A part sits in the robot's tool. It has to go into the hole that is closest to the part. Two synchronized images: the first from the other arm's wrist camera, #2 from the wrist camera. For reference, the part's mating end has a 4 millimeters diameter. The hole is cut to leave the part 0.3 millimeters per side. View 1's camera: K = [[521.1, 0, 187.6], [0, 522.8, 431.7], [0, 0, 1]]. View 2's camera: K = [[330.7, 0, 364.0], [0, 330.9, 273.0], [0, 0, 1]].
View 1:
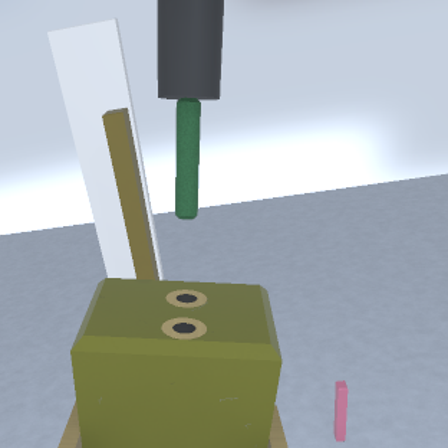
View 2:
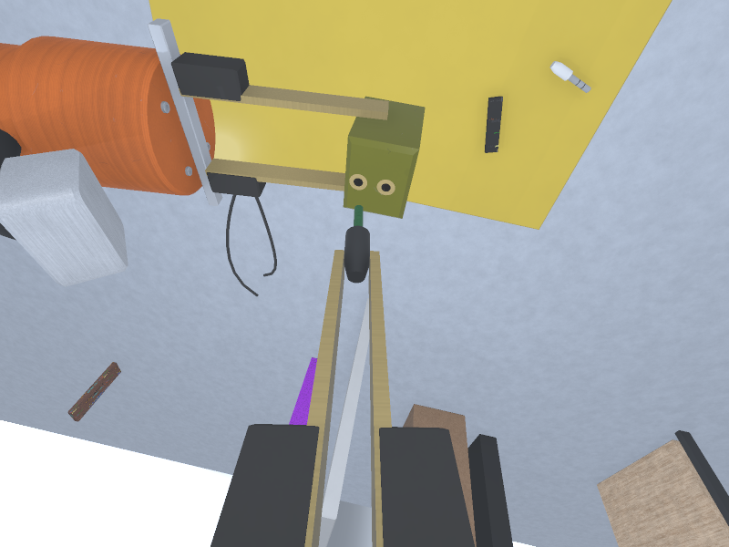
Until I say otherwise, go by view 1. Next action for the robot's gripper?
Tilt the part's rear end 9 deg nearer to the camera, pivoting on its tip. Move the part 4.0 mm nearer to the camera. Then push it straight in.

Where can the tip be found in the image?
[186, 218]

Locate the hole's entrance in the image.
[184, 328]

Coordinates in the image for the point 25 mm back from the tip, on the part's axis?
[189, 44]

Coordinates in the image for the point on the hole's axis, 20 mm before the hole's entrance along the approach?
[187, 222]

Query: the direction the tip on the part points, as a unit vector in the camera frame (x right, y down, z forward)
[-0.02, 0.87, 0.49]

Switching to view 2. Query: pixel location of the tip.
[358, 207]

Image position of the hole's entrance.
[358, 182]

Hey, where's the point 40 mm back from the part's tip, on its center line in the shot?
[356, 275]

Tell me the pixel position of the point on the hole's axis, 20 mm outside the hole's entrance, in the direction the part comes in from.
[349, 207]

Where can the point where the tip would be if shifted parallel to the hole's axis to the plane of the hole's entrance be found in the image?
[366, 183]

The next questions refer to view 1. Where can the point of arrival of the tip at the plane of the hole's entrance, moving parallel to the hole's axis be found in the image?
[183, 318]
